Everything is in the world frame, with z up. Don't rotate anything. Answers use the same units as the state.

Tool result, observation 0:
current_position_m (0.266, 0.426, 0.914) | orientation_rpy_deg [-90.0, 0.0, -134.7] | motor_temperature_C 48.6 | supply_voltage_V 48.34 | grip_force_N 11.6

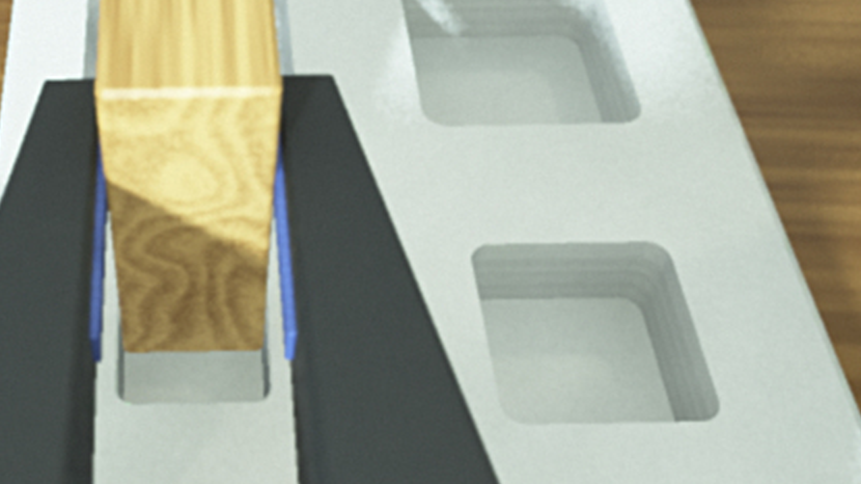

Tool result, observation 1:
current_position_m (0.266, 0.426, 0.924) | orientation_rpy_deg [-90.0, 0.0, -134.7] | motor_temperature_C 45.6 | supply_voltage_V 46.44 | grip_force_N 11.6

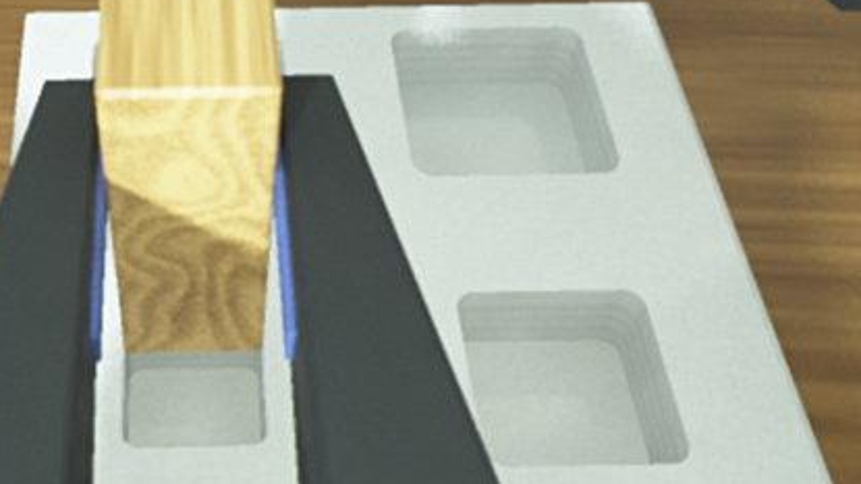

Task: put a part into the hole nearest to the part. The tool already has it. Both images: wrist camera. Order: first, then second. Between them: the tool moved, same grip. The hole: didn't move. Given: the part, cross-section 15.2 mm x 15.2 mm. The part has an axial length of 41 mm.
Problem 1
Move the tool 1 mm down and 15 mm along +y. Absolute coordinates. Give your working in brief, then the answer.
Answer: Now at (0.266, 0.426, 0.924)
Move by (0.000, 0.015, -0.001)
x: 0.266 + 0.000 = 0.266
y: 0.426 + 0.015 = 0.441
z: 0.924 - 0.001 = 0.923
So: (0.266, 0.441, 0.923)
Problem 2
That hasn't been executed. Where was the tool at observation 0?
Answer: (0.266, 0.426, 0.914)
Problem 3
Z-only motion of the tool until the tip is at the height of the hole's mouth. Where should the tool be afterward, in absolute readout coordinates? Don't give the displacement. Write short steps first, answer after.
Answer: Now at (0.266, 0.426, 0.924)
Move by (0.000, 0.000, -0.018)
x: 0.266 + 0.000 = 0.266
y: 0.426 + 0.000 = 0.426
z: 0.924 - 0.018 = 0.906
So: (0.266, 0.426, 0.906)
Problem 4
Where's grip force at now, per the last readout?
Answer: 11.6 N
